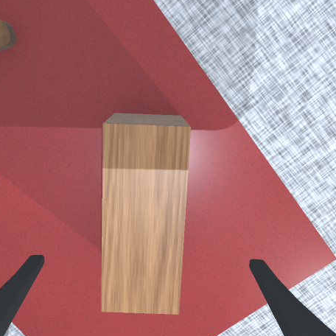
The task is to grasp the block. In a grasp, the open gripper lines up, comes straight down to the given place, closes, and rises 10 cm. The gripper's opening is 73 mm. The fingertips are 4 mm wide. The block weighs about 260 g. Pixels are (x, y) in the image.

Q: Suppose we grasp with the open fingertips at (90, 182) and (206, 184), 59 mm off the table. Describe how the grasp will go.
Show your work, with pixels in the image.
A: Way in: clear.
The fingers overlap it by 11 mm from their tips.
Width at the pads: 49 mm
Once gripped, the pads press on it head-on.
Weight: about 260 g
Center of mass: (144, 205), 23 mm horizontally from the middle of where it's gripped
The pads can hold that.
Answer: It's held firmly, and lifts cleanly.
